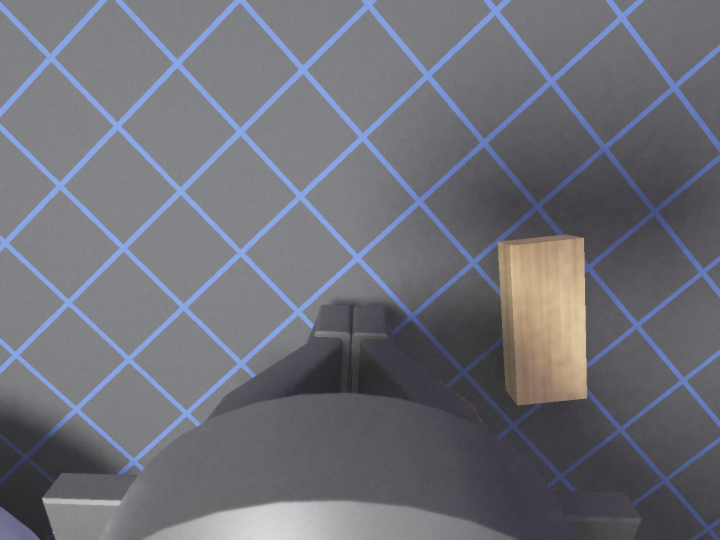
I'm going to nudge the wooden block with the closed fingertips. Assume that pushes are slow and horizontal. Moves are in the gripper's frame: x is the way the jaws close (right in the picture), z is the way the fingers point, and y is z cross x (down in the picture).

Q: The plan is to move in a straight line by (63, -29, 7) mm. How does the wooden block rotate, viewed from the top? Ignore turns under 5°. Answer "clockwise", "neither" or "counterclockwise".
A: clockwise

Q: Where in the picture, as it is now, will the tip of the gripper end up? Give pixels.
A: (563, 252)

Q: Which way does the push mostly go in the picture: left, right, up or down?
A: right

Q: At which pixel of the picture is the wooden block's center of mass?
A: (541, 319)
